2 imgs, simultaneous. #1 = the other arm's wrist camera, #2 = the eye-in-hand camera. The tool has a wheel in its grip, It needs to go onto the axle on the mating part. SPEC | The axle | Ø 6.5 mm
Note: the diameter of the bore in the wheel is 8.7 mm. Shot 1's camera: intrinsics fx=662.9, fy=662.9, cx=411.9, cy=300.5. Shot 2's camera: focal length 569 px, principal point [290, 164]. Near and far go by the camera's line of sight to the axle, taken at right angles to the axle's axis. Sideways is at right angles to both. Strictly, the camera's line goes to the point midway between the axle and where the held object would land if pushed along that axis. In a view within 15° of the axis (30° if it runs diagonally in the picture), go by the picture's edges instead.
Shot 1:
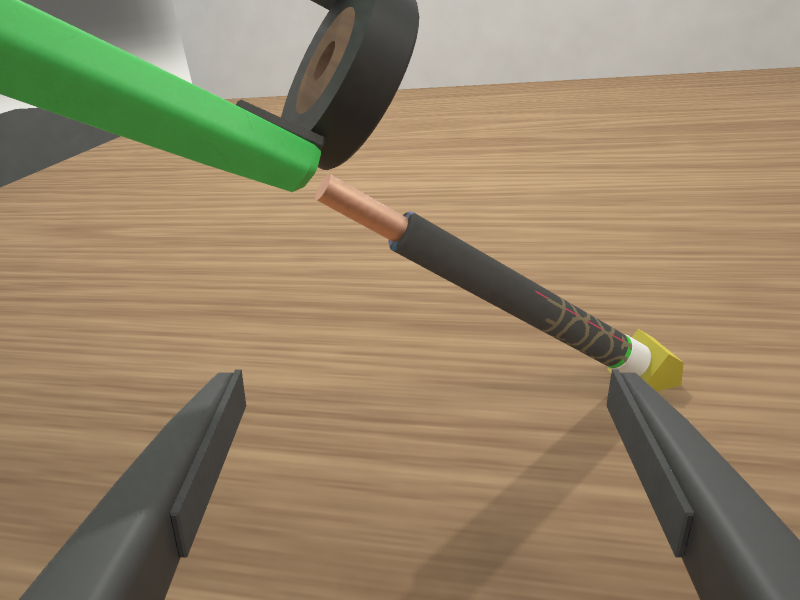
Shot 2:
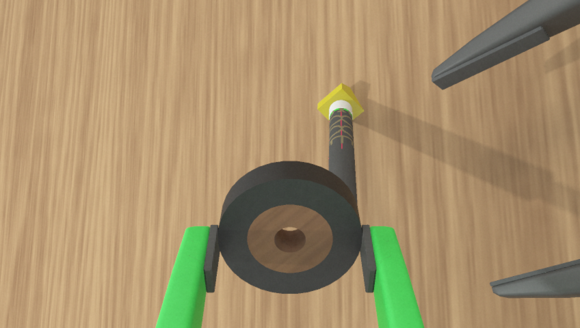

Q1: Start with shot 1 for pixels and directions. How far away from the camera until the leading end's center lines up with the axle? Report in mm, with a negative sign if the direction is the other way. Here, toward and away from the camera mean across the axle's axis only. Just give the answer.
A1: 2.1
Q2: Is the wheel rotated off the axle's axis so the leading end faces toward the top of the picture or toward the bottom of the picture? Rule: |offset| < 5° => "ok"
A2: ok
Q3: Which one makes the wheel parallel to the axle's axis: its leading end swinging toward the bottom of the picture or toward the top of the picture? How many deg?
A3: down, 2.7°
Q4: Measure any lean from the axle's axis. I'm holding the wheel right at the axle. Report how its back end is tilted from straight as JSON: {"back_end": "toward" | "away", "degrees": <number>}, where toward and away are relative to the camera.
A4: {"back_end": "toward", "degrees": 2.9}
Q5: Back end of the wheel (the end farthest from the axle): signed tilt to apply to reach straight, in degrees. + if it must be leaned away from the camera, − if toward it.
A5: 2.9°
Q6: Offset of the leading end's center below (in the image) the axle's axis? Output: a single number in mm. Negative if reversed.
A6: -23.0
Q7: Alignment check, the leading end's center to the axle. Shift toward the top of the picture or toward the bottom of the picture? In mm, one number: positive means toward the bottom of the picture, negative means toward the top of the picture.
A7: 23.0
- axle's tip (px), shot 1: [322, 186]
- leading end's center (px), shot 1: [365, 85]
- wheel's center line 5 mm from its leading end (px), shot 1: [345, 73]
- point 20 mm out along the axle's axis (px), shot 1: [239, 140]
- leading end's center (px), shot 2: [289, 218]
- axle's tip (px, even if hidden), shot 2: [343, 258]
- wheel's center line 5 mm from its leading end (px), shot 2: [289, 229]
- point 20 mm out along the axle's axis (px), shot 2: [344, 305]
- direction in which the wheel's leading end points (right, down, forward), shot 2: [0.00, -0.50, 0.86]
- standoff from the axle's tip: 3.2 mm
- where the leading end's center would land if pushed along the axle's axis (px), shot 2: [290, 212]
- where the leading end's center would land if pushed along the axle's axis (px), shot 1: [378, 94]
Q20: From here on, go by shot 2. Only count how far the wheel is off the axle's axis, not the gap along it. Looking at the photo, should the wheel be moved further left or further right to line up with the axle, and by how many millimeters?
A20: Further right, 16.3 mm
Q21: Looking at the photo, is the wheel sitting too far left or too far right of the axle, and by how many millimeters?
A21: Too far left, 16.3 mm
